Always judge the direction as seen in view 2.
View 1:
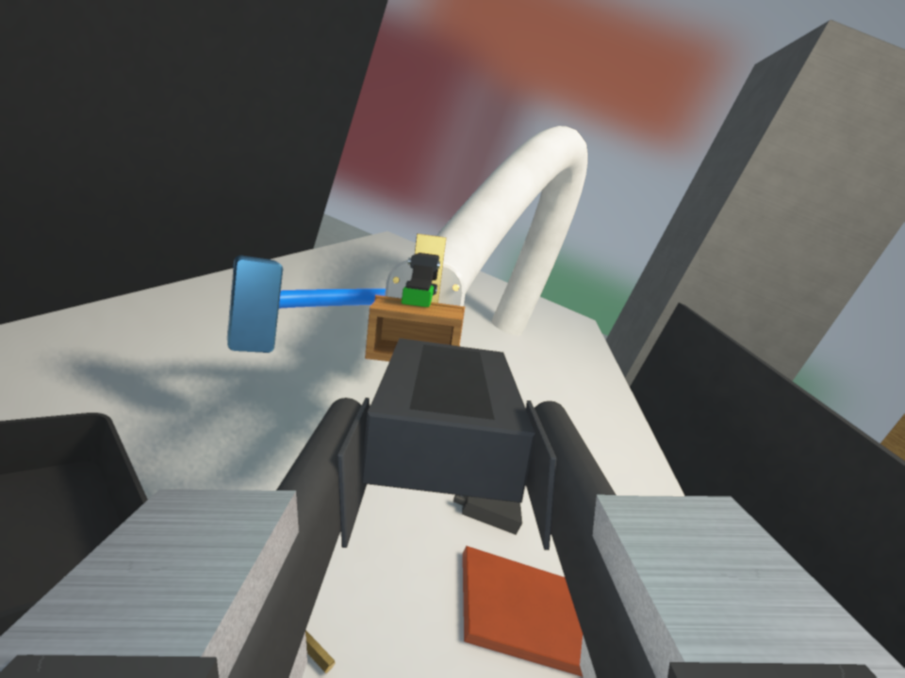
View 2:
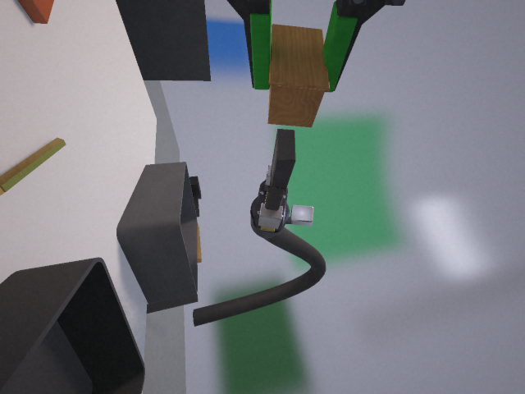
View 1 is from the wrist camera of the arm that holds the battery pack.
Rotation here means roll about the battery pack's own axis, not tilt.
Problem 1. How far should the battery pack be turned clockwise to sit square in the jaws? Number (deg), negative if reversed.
7

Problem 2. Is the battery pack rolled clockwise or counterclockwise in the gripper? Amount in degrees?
7° counterclockwise
